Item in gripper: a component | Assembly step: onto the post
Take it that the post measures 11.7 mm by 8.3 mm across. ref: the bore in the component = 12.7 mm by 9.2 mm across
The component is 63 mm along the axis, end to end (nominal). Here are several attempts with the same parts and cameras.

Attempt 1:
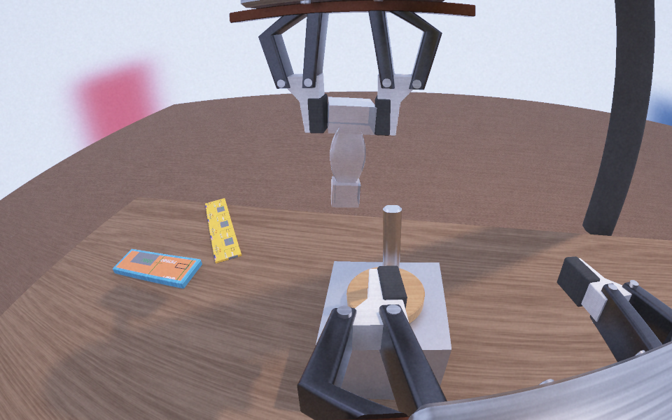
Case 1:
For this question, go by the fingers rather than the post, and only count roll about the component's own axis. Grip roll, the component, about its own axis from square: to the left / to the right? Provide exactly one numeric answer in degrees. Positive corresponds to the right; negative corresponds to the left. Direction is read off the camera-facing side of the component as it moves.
14
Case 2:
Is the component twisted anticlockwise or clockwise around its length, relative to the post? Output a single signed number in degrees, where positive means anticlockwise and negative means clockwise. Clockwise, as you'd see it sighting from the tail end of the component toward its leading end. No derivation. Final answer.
11
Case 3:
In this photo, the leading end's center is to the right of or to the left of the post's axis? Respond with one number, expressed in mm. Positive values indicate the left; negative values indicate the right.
29
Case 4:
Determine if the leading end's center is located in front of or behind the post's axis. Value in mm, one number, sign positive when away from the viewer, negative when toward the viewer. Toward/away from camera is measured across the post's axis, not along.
3

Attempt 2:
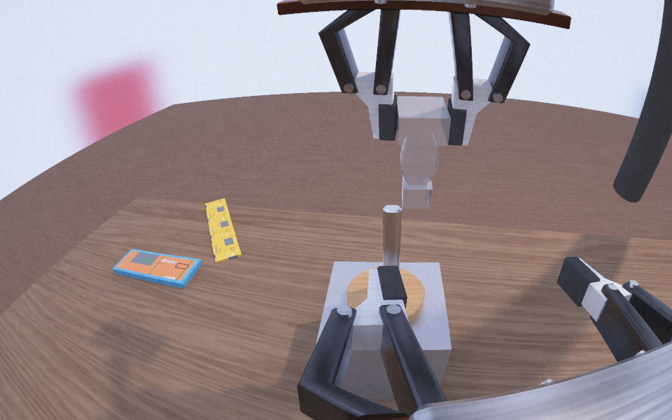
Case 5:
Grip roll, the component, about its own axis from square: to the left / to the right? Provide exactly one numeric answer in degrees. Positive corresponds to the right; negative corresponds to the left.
6
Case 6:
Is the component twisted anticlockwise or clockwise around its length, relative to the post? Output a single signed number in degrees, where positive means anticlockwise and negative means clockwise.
0
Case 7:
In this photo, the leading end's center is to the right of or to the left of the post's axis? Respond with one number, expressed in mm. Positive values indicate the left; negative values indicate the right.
-14
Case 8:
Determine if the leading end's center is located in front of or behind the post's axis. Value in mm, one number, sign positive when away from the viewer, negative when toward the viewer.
0

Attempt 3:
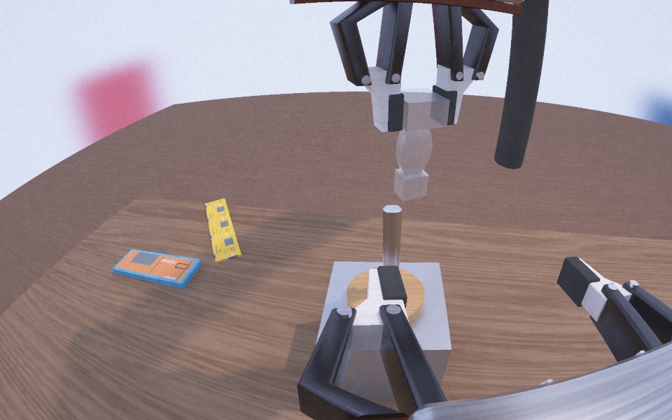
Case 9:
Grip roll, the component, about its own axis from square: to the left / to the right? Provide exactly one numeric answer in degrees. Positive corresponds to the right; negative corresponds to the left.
0
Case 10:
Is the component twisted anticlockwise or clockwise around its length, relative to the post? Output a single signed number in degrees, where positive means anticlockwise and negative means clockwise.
25
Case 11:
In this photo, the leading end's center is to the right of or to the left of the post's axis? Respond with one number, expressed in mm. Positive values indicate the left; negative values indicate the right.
-10
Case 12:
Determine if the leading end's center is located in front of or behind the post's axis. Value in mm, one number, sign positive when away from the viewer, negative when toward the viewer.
7

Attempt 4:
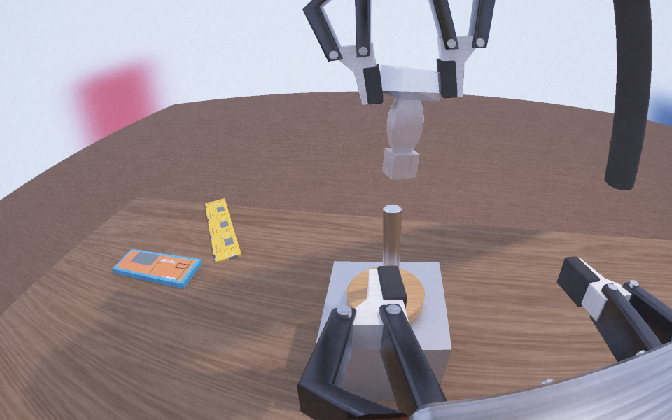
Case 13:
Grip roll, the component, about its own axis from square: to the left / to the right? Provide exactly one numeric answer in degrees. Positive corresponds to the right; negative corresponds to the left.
28
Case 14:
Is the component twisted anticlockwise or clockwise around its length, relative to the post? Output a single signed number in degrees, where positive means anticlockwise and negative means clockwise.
27
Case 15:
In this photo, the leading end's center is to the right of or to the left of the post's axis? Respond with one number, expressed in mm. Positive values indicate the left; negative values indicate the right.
-4
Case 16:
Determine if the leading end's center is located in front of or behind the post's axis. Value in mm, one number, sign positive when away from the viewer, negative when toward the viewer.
4

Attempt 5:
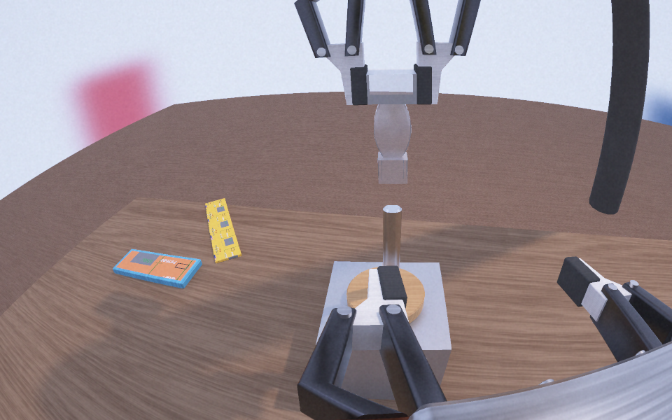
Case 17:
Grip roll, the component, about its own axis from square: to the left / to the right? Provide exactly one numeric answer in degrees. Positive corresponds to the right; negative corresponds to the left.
0
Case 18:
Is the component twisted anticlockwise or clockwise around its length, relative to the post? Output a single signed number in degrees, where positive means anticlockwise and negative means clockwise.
0
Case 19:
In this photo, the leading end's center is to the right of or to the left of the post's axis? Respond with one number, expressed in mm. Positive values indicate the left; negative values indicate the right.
0
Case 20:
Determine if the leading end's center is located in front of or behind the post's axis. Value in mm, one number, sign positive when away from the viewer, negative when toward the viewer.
0

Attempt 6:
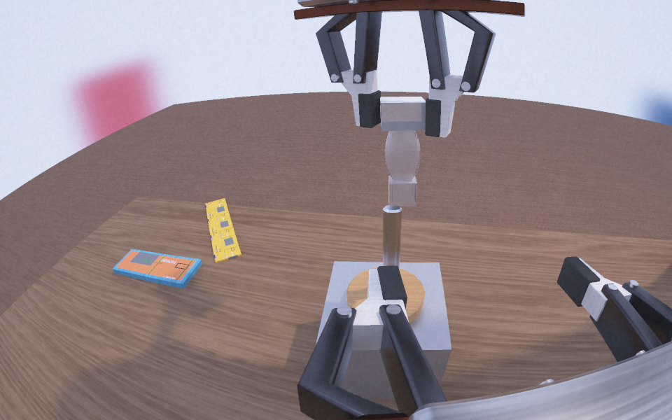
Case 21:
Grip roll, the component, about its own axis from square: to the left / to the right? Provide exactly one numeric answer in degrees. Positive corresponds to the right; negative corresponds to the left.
26
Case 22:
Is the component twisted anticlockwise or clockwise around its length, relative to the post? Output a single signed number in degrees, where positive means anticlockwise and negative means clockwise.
2
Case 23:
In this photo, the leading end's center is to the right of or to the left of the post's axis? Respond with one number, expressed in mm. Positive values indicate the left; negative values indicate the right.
-6
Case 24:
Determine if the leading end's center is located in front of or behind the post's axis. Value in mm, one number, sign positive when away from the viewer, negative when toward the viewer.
4

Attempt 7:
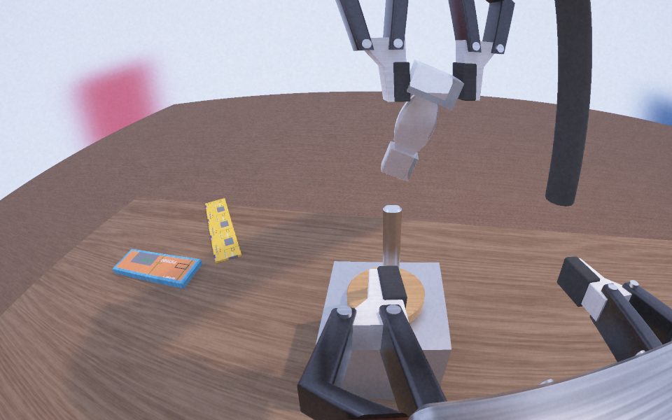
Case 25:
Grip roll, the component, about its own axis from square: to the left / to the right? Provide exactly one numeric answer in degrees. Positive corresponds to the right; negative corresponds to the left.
-17
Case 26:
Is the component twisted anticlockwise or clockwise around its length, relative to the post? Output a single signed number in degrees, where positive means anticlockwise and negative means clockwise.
-1
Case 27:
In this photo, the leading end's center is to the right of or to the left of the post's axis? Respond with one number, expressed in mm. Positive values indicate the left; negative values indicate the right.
-1
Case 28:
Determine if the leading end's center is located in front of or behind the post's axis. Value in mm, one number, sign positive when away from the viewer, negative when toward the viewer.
-2
